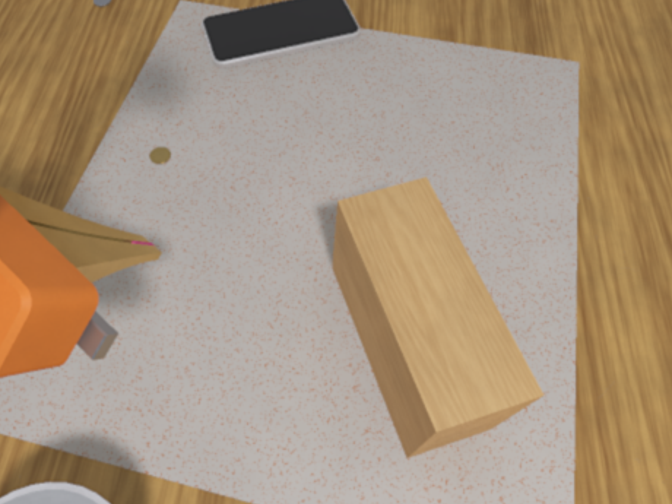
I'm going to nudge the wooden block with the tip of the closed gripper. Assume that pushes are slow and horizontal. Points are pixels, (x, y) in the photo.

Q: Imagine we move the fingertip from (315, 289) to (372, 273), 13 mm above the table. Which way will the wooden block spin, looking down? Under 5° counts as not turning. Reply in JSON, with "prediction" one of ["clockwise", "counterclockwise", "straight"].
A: {"prediction": "clockwise"}
